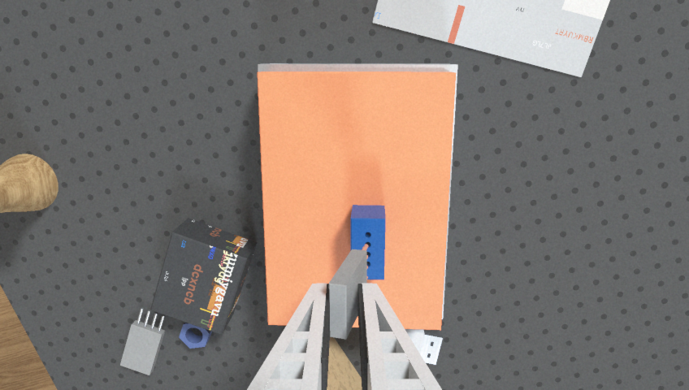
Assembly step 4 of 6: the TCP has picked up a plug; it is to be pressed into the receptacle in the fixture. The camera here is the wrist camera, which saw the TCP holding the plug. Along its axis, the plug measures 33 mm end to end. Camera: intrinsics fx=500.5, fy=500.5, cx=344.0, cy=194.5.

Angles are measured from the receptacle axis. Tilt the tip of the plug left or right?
Left

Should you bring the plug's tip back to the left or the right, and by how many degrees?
The left, 12°

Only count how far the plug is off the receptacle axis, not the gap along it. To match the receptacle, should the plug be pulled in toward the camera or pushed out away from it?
Pushed out

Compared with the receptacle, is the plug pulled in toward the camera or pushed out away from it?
Pulled in
